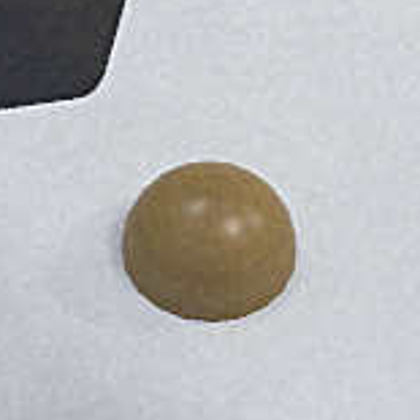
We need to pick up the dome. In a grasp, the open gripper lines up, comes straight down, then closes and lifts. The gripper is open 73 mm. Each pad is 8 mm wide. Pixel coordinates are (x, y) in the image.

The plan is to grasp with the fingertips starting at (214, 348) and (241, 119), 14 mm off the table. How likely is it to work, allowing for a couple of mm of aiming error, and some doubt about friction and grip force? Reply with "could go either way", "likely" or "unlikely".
could go either way
